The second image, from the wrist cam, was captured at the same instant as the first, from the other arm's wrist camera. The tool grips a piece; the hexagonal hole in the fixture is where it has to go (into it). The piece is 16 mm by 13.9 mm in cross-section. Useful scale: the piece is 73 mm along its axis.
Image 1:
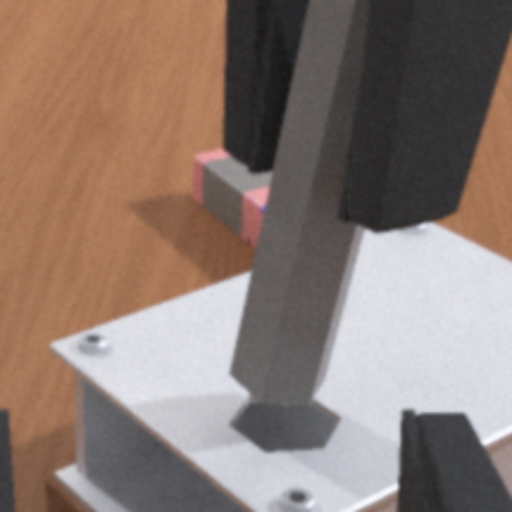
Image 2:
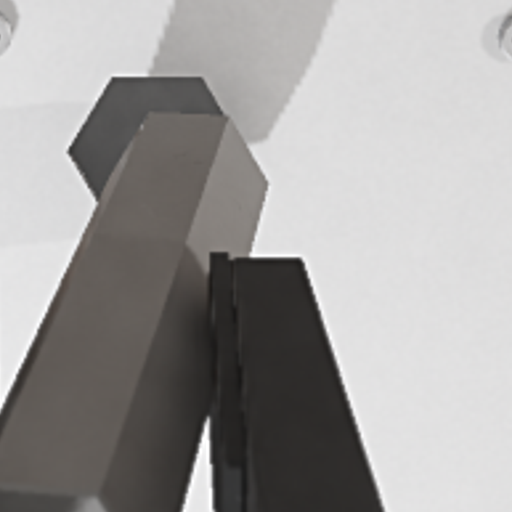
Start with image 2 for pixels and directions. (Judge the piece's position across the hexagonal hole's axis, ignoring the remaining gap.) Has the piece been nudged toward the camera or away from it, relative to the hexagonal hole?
Away from it

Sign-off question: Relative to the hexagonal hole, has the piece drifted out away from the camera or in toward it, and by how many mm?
Out away from the camera, 0.9 mm

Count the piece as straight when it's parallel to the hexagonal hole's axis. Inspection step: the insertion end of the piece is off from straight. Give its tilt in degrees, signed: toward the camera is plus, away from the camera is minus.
3°

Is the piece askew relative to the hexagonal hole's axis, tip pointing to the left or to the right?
Right

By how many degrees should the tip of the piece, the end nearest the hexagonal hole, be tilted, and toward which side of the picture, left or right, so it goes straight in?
9° to the left

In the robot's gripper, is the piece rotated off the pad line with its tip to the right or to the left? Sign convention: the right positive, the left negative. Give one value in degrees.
9

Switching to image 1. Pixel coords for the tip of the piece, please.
[276, 378]

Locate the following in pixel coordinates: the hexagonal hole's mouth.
[285, 421]

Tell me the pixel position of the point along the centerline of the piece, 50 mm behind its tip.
[343, 104]

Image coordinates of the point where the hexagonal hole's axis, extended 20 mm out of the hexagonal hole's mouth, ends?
[290, 314]

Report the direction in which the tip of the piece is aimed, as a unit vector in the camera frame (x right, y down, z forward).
[-0.15, 0.84, 0.53]

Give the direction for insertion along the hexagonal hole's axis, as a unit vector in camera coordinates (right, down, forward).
[-0.01, 0.89, 0.46]

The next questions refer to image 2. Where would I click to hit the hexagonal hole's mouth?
[156, 152]

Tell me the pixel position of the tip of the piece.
[189, 177]

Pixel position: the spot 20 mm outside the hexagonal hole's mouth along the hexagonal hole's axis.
[157, 215]

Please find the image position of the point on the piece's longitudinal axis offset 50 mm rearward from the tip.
[103, 413]

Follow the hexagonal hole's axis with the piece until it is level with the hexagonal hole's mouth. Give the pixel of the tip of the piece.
[188, 159]

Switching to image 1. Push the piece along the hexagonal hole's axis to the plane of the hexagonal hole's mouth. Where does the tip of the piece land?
[275, 410]
